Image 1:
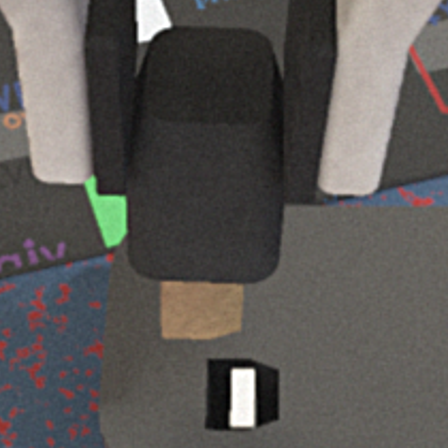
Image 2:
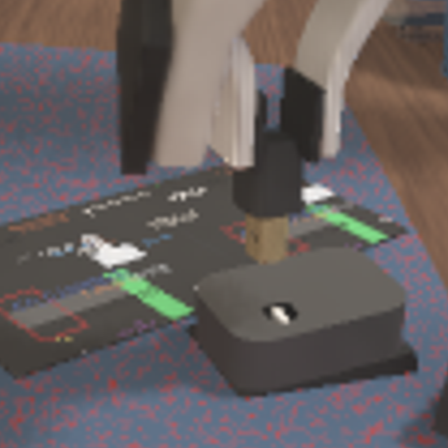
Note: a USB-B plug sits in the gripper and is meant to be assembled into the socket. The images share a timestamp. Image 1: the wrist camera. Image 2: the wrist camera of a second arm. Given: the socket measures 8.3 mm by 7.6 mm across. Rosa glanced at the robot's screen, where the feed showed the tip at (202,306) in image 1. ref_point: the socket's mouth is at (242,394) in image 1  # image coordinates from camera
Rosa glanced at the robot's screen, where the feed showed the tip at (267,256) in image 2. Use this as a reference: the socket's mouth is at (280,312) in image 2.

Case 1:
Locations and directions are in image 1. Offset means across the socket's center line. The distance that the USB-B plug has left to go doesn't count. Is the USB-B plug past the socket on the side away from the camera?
Yes

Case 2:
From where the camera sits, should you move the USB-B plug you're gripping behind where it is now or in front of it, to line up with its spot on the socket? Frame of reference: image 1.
In front

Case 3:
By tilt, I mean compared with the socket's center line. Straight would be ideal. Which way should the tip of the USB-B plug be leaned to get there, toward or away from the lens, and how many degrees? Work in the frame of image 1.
Away from the lens, 8°

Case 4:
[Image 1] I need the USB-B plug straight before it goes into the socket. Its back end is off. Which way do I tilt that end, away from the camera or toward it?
Toward the camera.

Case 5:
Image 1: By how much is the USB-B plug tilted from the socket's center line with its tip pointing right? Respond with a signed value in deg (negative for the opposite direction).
-4

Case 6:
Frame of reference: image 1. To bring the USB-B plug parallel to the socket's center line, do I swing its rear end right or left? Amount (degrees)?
4° left

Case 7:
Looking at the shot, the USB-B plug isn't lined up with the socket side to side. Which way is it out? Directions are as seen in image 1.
Left

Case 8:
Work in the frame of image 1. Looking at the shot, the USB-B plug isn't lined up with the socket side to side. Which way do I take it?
Right
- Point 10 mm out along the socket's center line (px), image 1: (240,347)
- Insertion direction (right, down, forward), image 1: [0.04, 0.55, 0.83]
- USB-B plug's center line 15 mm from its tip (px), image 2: (268,195)
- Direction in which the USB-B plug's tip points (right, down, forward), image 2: [0.06, 0.95, 0.30]
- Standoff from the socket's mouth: 1.57 cm
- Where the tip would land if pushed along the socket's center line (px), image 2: (265,313)
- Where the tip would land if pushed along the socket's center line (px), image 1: (209,383)

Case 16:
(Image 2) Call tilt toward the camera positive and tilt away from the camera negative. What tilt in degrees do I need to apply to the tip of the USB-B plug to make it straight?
-9°

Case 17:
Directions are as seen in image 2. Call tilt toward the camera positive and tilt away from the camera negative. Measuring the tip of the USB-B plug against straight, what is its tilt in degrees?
+9°
